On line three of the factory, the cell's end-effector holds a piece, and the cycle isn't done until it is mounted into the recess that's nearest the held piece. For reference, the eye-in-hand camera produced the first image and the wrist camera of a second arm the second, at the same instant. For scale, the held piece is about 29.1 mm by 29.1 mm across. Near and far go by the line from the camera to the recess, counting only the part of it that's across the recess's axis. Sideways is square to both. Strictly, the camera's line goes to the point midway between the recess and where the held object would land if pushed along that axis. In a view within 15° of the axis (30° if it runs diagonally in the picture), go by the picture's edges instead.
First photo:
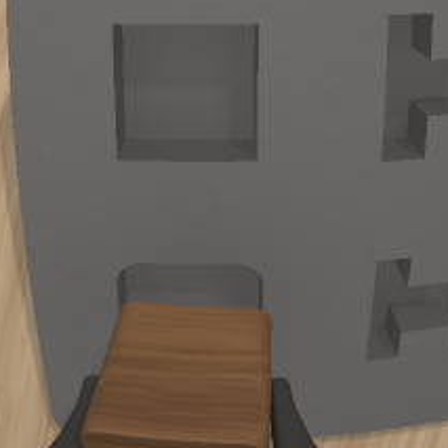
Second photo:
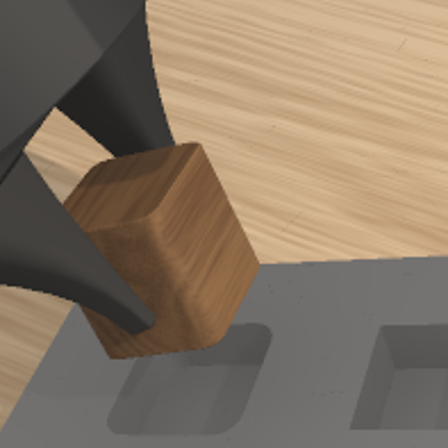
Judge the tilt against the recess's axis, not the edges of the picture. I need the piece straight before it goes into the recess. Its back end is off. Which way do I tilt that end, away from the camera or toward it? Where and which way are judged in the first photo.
Toward the camera.
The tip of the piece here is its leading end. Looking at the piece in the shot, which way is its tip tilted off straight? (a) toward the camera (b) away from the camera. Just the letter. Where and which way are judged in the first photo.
a
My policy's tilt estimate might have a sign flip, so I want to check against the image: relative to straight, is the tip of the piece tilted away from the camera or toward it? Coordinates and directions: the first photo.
The tip is tilted toward the camera.
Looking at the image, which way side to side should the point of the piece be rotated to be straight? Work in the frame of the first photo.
Left
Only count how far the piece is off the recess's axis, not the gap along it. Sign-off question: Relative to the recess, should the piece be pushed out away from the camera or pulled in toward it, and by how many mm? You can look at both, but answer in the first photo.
Out away from the camera, 8.2 mm
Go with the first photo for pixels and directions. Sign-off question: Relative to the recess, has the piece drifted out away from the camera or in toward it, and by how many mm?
In toward the camera, 8.2 mm
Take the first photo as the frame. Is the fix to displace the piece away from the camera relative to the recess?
Yes
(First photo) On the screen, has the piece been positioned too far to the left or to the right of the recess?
It has been positioned too far to the right.
